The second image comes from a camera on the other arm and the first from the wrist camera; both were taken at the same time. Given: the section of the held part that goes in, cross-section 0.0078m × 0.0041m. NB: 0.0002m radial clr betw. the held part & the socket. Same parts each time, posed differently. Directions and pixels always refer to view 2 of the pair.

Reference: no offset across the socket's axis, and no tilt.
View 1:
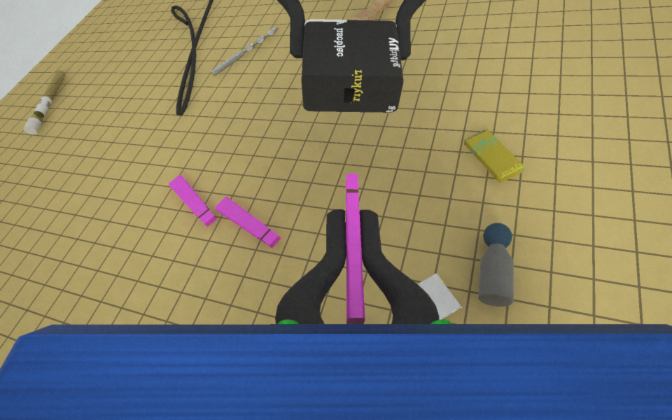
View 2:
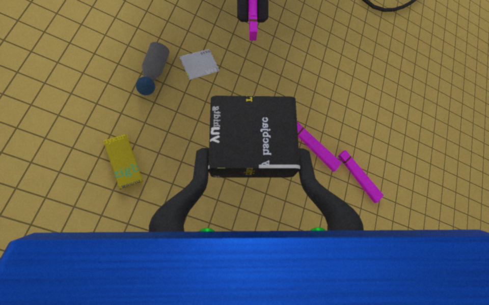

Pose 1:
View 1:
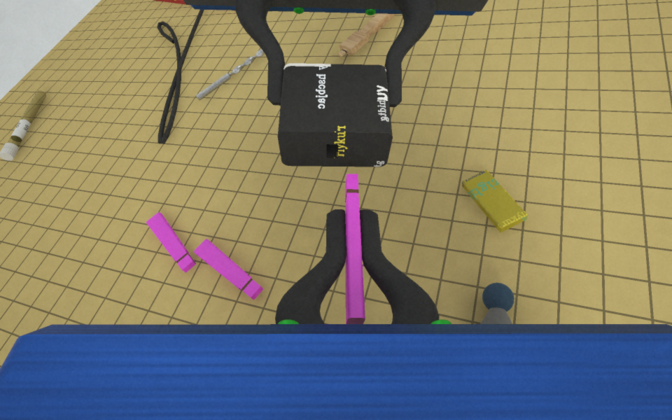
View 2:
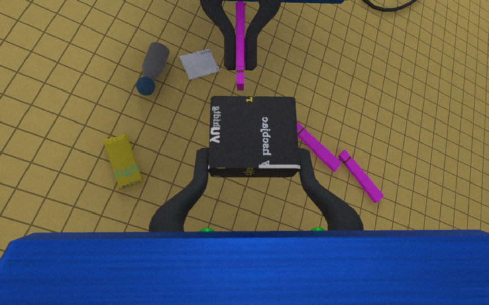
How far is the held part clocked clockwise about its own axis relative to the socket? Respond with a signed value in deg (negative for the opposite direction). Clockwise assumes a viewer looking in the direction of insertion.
+2
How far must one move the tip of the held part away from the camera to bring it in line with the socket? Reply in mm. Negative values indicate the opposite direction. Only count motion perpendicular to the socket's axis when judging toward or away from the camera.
-1
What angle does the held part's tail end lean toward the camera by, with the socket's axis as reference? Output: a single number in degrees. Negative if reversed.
0
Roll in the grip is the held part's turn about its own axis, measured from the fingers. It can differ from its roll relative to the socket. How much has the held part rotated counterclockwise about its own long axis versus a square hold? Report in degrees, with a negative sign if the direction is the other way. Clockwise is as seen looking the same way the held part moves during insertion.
-2
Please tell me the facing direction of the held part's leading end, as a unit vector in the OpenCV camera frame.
[0.01, 0.95, -0.30]

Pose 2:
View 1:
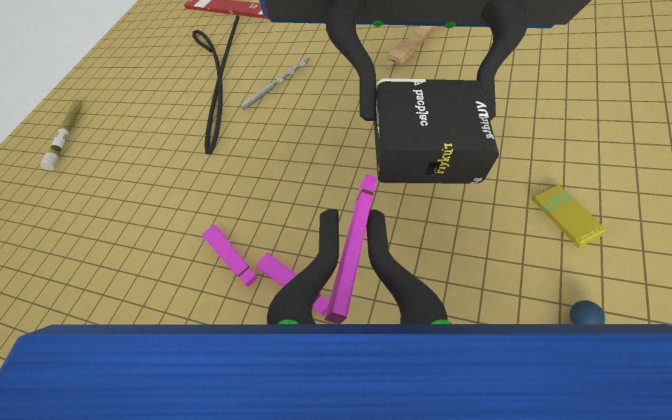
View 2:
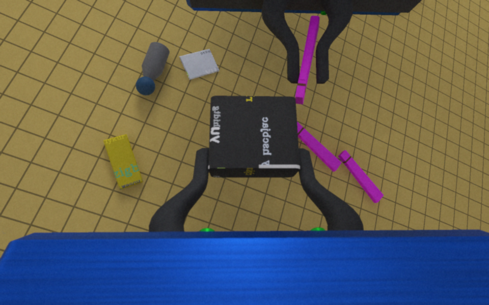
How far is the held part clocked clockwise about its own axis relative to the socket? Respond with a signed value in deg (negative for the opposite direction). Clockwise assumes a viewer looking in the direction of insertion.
+12
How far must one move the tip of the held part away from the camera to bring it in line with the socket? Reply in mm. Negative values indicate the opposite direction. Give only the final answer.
-6
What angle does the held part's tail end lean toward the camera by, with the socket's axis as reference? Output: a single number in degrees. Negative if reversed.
-2
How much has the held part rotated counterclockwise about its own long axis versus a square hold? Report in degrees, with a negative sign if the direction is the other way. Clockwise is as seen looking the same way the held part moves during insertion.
-12
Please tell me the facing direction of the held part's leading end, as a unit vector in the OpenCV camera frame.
[-0.23, 0.93, -0.30]

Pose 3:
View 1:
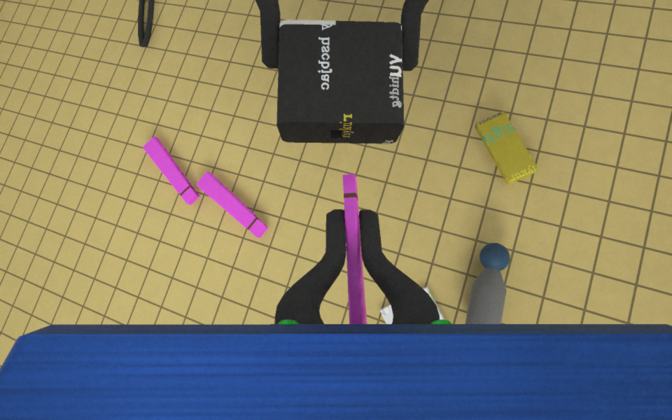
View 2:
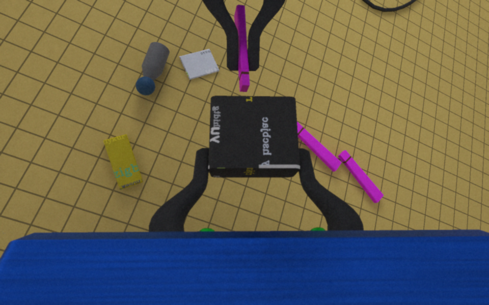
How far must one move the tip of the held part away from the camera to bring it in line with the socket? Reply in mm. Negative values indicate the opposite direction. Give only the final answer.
-6
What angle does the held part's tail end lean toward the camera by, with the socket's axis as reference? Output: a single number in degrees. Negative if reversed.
0
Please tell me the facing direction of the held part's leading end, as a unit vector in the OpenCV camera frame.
[0.06, 0.95, -0.29]
